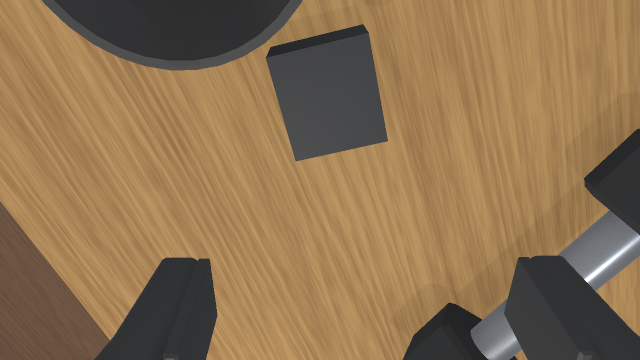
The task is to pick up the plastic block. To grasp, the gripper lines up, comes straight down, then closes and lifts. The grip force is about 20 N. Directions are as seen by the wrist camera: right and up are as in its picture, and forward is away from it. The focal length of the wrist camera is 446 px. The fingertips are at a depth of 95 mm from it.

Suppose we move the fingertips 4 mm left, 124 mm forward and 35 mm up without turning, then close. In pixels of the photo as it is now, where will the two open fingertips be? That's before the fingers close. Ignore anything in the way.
[265, 154] and [394, 153]

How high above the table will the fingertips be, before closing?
11 mm

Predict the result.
It slips out as the fingers close.
